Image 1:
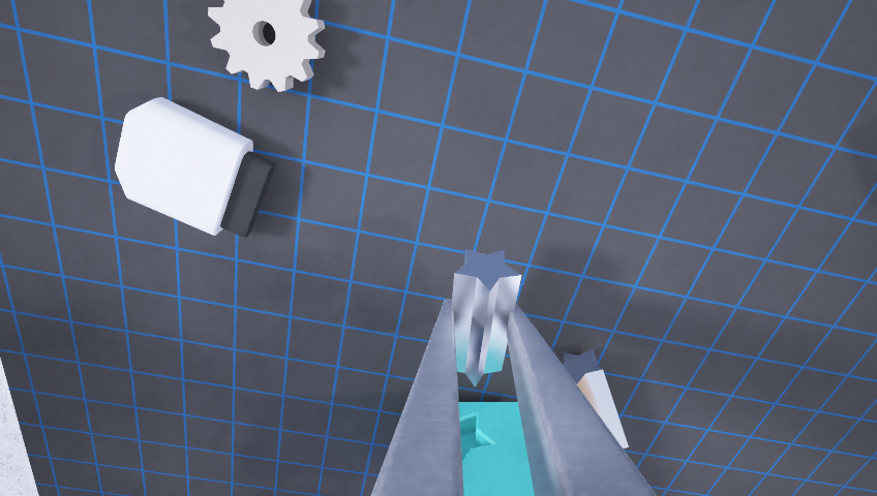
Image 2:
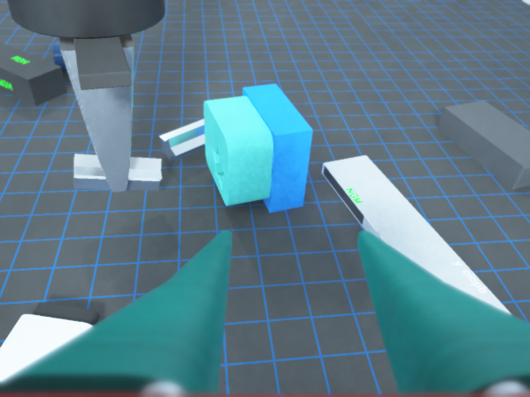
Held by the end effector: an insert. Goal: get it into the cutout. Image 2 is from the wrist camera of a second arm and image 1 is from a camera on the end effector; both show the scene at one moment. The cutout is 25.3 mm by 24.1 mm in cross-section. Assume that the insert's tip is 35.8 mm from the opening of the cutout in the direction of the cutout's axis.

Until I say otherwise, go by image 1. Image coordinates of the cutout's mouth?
(459,434)
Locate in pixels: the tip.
(473,362)
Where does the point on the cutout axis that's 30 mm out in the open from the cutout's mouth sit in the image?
(460,377)
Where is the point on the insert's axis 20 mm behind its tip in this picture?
(478,327)
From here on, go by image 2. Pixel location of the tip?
(158,173)
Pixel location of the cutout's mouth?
(218,166)
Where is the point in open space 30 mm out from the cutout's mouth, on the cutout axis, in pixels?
(169,174)
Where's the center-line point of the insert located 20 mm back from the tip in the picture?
(124,171)
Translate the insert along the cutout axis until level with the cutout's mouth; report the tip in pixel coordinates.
(216,164)
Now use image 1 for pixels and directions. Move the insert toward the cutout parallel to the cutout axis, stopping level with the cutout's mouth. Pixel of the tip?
(470,431)
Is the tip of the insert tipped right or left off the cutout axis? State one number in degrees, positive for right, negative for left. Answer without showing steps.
-3
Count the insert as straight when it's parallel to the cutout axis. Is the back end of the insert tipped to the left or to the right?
right
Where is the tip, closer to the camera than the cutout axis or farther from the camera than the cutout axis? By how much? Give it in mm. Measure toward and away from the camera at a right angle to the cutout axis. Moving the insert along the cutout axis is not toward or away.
1.7 mm farther
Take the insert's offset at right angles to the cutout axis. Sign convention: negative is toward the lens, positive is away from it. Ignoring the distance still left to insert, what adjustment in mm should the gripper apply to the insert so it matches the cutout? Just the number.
-1.7
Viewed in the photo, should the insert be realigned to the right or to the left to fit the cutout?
Left
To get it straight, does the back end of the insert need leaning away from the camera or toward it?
Away from the camera
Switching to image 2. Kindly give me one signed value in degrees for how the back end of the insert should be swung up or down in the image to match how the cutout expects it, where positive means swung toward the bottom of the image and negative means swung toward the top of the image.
+12°
